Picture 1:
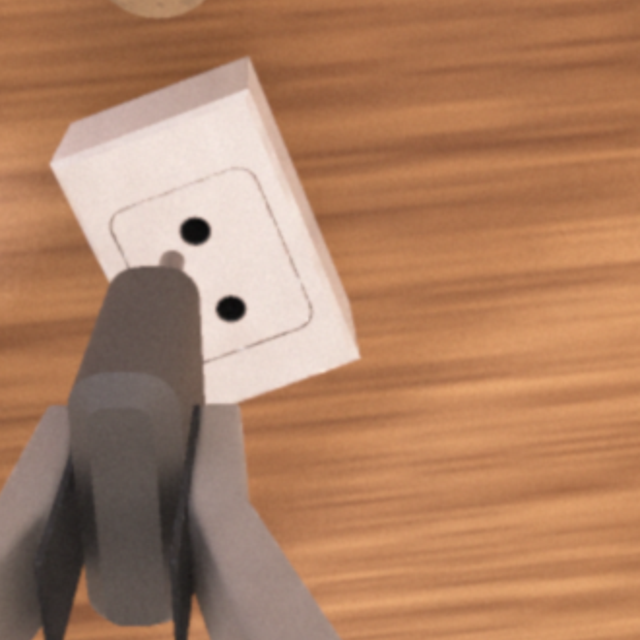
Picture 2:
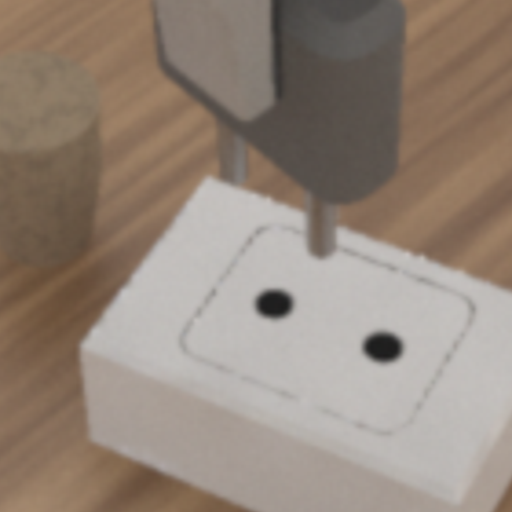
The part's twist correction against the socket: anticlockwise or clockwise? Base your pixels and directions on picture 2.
The twist correction is anticlockwise.
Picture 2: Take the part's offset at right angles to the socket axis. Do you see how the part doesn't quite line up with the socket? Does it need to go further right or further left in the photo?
It needs to go further right.
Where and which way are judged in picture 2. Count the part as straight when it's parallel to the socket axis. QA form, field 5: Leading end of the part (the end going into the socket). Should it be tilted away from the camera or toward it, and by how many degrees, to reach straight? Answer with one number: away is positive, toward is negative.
-3°
